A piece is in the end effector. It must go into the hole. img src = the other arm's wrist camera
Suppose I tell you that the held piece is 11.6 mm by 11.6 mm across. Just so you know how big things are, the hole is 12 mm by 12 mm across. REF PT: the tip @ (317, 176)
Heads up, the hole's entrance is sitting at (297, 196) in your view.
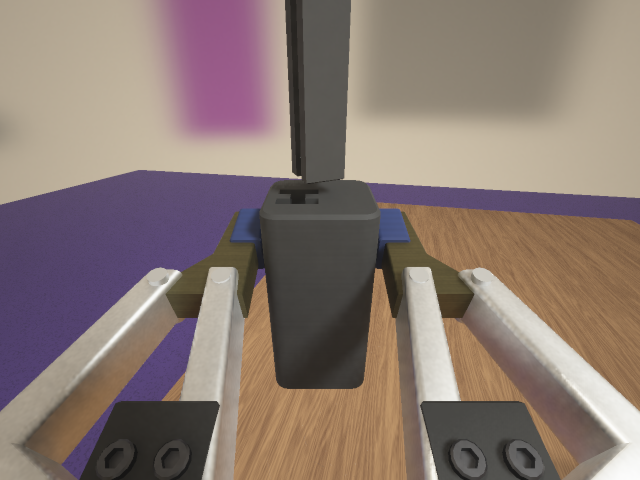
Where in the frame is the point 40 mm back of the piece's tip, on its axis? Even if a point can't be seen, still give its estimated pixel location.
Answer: (316, 8)

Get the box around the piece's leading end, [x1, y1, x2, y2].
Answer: [292, 169, 344, 184]

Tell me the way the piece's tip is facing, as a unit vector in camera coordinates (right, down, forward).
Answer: [0.00, 0.88, 0.47]

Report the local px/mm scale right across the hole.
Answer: 3.4

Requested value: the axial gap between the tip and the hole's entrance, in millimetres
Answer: 5 mm

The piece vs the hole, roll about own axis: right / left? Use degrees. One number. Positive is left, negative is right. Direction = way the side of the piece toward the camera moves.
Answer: -24

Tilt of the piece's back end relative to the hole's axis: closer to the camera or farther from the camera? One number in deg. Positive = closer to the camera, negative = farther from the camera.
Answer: 0

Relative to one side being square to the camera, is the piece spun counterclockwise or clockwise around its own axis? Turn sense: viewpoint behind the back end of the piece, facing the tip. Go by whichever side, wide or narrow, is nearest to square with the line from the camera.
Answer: counterclockwise

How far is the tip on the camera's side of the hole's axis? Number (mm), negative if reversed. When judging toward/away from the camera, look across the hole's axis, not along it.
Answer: -3

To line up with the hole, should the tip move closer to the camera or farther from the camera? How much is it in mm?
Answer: closer, 3 mm

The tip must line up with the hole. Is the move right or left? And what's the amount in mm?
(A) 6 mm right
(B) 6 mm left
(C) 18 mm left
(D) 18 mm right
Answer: B

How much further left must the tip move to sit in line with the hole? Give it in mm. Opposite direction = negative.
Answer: +6
